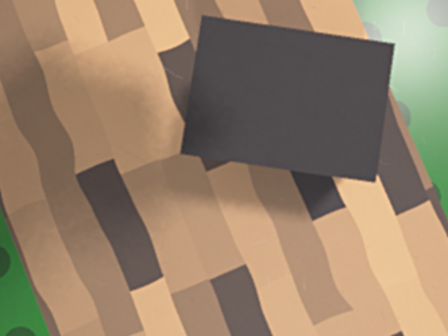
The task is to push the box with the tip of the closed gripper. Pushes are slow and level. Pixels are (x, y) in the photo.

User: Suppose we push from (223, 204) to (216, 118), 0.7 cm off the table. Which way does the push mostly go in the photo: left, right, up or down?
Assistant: up

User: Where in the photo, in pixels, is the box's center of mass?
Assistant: (288, 107)

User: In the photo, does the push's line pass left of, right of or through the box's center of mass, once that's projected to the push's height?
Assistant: Left of it

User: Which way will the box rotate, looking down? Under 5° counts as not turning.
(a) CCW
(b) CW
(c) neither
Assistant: b
